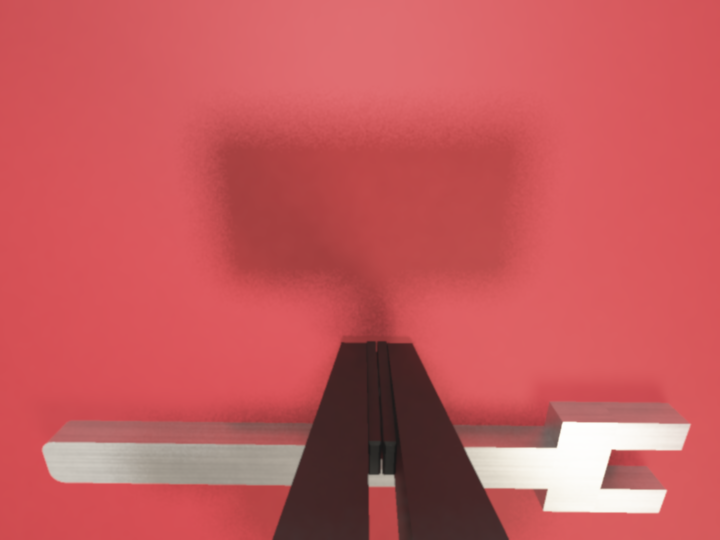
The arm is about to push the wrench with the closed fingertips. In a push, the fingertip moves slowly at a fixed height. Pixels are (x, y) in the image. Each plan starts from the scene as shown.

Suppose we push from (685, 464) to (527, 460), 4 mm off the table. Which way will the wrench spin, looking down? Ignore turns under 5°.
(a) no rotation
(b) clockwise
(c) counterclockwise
a

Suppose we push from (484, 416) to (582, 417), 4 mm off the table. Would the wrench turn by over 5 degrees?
No.

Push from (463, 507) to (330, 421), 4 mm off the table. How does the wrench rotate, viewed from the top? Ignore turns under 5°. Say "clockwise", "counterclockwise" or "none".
none

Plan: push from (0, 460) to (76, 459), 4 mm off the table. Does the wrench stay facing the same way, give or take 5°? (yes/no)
yes
